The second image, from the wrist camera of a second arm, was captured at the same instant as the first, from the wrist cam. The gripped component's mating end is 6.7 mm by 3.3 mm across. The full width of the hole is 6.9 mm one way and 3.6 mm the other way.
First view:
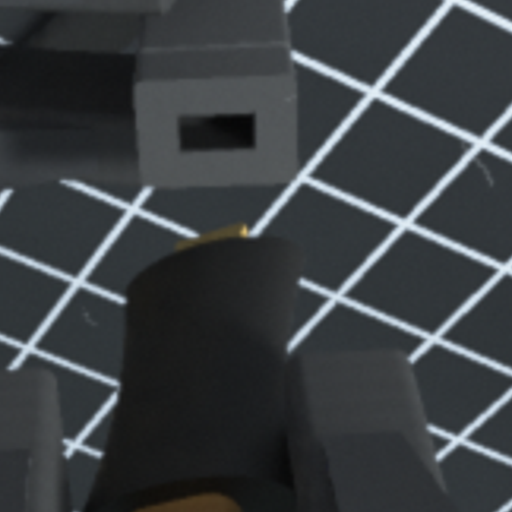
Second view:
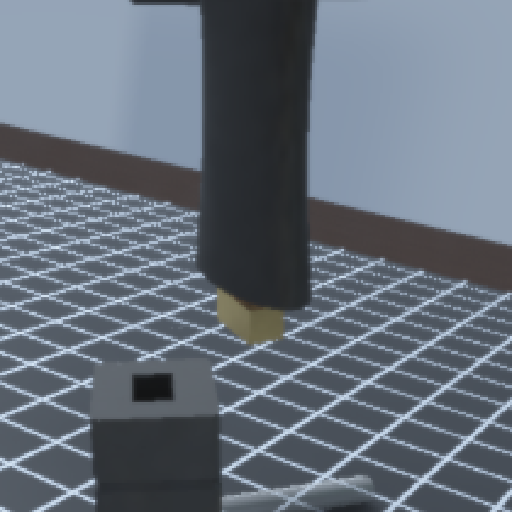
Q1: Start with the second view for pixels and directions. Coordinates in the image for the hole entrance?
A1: x=153, y=387
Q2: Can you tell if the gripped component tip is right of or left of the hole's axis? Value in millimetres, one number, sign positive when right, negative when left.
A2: 8.9
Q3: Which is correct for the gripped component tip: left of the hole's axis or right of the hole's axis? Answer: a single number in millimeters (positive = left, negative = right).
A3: -8.9
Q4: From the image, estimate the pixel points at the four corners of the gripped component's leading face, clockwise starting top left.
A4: x=217, y=319, x=249, y=314, x=283, y=340, x=249, y=346
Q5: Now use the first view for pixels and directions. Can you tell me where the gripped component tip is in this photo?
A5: x=216, y=245
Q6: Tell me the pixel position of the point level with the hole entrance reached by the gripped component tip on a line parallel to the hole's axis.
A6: x=215, y=214
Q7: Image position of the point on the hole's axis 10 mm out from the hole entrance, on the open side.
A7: x=218, y=188
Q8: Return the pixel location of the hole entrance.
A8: x=216, y=133
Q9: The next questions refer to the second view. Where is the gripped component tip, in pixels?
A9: x=249, y=329
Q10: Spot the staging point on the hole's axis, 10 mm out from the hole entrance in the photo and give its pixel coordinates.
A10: x=148, y=284
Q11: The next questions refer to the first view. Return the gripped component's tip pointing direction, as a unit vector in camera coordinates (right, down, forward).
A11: [0.18, -0.49, 0.85]
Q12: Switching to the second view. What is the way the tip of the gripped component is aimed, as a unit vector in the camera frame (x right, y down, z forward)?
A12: [0.06, 0.91, 0.42]
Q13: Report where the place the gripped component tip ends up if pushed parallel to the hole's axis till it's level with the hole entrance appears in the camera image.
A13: x=250, y=384
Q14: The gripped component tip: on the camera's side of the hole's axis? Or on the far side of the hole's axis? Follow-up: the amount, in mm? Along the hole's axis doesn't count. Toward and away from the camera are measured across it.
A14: 0.0 mm
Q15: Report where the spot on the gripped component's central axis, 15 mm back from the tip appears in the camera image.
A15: x=252, y=167
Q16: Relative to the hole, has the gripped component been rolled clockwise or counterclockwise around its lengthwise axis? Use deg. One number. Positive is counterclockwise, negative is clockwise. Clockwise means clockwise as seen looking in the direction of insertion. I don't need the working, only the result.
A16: 21
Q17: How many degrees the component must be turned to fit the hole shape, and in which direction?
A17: 21° clockwise
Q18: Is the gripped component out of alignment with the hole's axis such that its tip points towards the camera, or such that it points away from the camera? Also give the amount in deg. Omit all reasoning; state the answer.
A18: 5 deg away
